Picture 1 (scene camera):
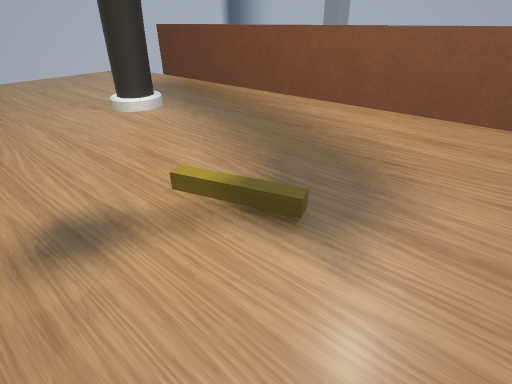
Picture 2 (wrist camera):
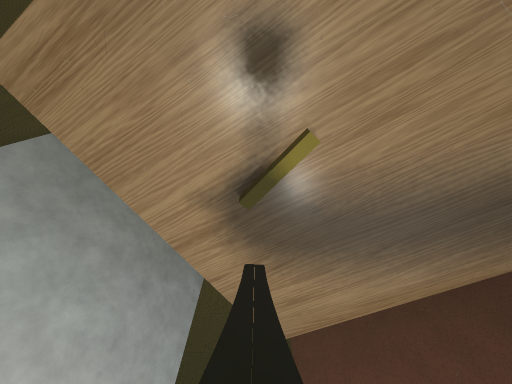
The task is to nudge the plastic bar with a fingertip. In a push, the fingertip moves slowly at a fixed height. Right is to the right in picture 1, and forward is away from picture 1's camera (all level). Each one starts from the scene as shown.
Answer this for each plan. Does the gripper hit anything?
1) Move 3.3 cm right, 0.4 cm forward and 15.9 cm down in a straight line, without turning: Yes.
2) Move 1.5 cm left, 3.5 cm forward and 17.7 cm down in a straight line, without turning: Yes.
